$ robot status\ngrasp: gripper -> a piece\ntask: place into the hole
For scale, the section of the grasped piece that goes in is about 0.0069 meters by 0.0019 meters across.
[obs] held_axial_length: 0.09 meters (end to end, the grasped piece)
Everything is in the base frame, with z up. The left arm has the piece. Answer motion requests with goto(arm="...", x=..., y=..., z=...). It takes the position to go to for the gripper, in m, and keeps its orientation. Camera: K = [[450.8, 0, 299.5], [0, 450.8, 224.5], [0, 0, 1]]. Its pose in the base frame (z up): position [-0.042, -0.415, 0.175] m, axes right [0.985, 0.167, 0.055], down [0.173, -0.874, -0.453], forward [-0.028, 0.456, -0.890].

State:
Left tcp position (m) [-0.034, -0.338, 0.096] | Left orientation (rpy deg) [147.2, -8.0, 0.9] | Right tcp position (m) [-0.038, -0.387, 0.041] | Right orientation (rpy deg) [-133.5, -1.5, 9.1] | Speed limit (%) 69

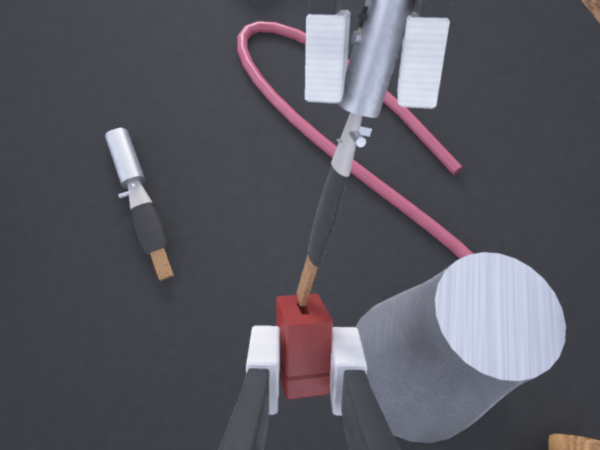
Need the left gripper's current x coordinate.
-0.034 m

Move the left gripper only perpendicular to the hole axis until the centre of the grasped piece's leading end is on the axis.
goto(arm="left", x=-0.033, y=-0.341, z=0.099)
